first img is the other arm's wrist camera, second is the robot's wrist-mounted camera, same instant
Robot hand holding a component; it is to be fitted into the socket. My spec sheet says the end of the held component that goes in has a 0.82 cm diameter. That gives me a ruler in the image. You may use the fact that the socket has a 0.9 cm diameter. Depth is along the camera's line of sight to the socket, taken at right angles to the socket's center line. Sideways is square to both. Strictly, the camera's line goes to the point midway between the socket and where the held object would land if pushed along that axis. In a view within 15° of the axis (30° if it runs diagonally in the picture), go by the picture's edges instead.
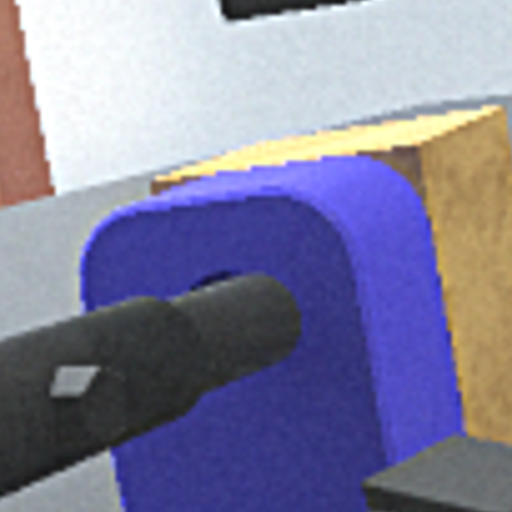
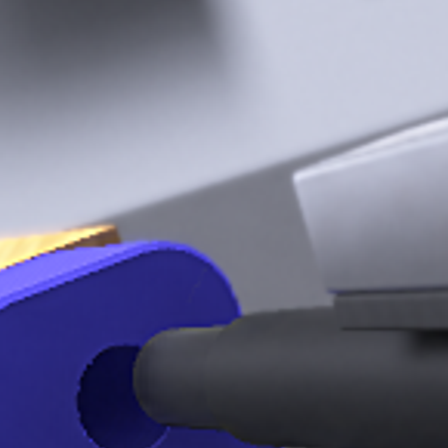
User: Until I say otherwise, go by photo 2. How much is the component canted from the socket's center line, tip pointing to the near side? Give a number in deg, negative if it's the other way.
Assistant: -6.5
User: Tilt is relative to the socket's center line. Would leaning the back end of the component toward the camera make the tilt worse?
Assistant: Yes
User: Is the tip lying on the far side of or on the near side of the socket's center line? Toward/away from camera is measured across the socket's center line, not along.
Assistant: far side
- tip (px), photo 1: (262, 318)
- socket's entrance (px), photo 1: (228, 323)
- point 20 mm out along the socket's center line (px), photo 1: (122, 380)
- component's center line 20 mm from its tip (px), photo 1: (132, 367)
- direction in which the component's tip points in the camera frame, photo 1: [0.59, -0.16, 0.79]
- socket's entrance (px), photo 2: (127, 400)
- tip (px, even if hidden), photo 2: (176, 378)
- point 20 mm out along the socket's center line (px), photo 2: (254, 404)
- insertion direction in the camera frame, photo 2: [-0.46, -0.01, 0.89]
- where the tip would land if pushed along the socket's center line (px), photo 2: (166, 378)
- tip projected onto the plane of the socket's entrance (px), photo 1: (269, 314)
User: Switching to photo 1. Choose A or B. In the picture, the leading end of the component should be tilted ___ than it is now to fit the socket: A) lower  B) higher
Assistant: B
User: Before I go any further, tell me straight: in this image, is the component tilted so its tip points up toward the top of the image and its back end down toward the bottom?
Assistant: No
